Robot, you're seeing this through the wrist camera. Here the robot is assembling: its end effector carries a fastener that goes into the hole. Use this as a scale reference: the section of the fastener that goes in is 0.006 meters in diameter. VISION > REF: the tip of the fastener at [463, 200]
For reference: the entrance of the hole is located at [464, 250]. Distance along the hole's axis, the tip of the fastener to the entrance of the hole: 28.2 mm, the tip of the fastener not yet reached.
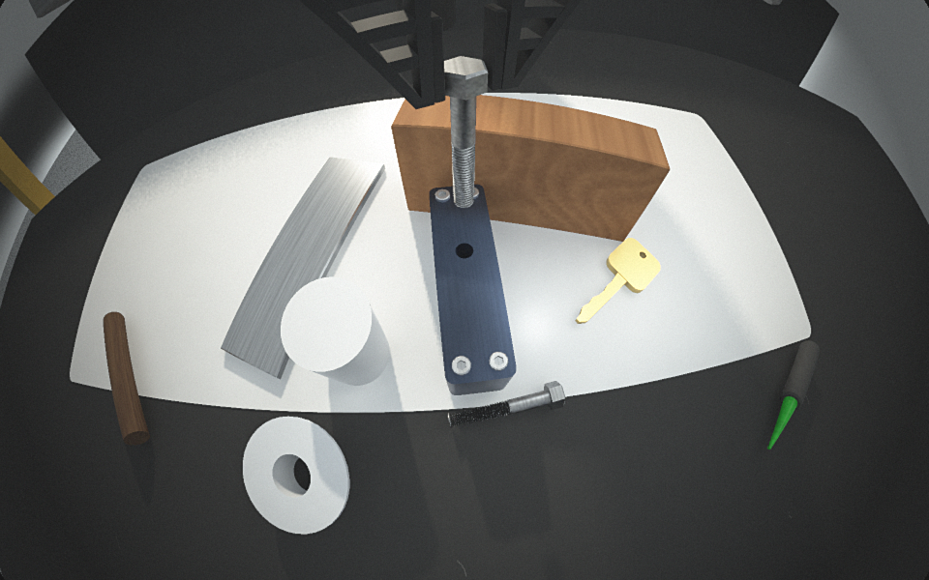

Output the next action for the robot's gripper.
It's lined up and straight, so guide it straight in.
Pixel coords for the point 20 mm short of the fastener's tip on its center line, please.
[463, 150]
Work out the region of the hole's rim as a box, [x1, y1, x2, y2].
[455, 243, 473, 258]
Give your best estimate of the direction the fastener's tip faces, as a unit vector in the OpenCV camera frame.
[0.00, 0.43, 0.90]
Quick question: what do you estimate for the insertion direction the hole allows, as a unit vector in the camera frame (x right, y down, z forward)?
[0.00, 0.43, 0.90]
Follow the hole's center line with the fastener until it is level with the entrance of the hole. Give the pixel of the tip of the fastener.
[463, 250]
